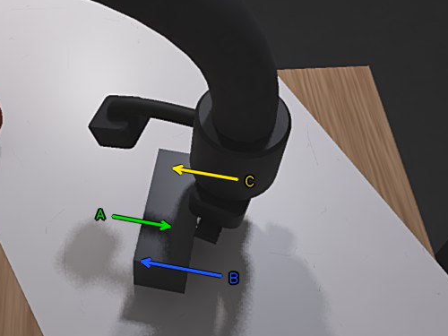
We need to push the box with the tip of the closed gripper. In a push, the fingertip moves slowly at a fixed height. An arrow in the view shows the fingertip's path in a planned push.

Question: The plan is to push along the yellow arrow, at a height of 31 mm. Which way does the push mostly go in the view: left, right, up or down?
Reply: left

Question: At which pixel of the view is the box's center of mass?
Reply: (171, 219)

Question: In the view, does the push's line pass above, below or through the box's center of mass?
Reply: Above it

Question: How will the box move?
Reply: It slides, and turns counterclockwise by about 35° (seen from above).
